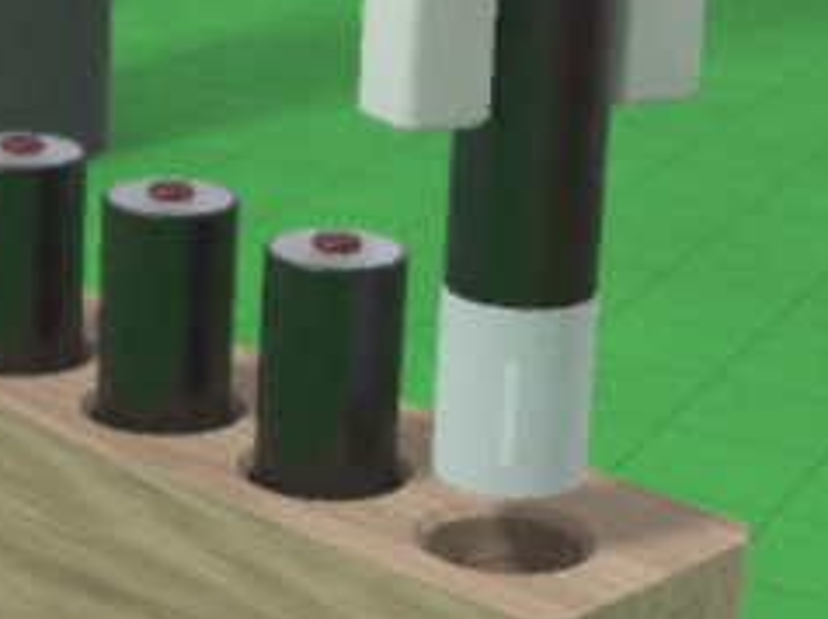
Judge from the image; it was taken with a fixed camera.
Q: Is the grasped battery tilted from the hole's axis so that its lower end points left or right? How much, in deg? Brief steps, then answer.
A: Lower end at (508,472)
50 mm back along its center line: (534,67)
If it were straight, that would be at (537,67)
The difference has a component of 3.5 px left
At about 8.71 px/mm, that's 3.5 / 8.71 = 0.4 mm
Its top leans asin(0.4 / 50) = 0° that way
=> 0°
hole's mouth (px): (504,537)
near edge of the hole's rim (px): (502,569)
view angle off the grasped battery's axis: 68°
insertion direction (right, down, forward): [-0.05, 0.96, 0.27]
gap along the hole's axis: 8.4 mm
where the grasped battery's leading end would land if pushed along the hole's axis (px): (503,536)
